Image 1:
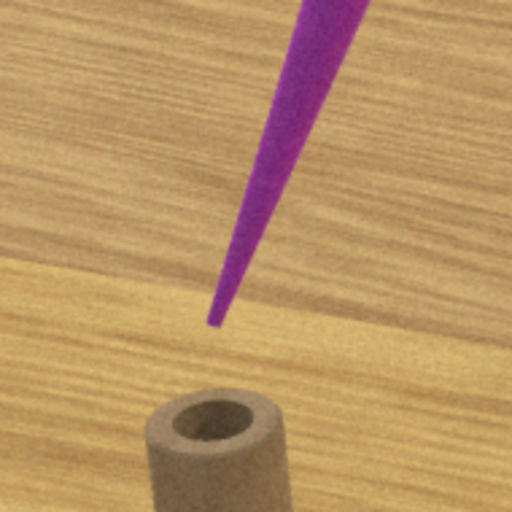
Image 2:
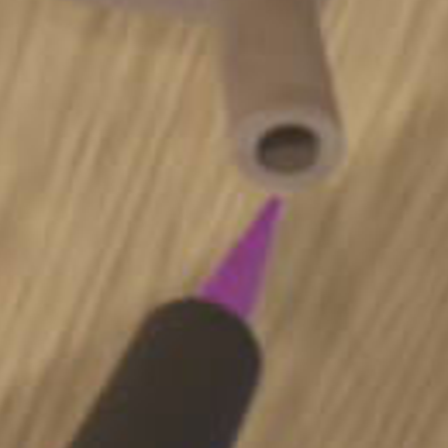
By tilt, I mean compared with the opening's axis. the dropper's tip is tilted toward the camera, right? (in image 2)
no

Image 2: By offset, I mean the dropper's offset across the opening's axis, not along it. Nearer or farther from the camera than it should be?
nearer

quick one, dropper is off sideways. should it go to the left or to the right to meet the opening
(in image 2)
to the right

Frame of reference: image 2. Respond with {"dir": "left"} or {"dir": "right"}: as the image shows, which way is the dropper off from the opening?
{"dir": "left"}

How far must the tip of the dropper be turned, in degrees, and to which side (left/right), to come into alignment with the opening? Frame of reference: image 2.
12 degrees, left

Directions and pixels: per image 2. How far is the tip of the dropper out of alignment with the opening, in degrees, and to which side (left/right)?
12 degrees, right
